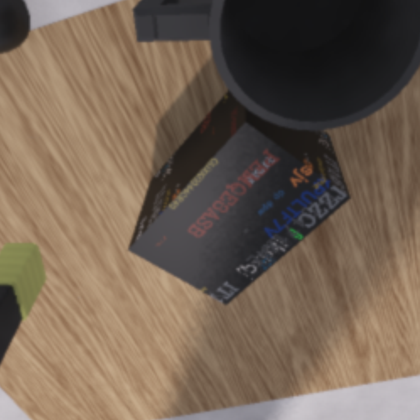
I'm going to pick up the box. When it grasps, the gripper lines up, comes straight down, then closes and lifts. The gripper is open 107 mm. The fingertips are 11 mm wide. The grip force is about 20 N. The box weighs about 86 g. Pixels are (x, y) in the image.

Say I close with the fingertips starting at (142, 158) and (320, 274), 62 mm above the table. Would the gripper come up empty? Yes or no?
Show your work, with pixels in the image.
Way in: clear.
Between the pads: nothing. They close 3 mm short of it.
Answer: Yes
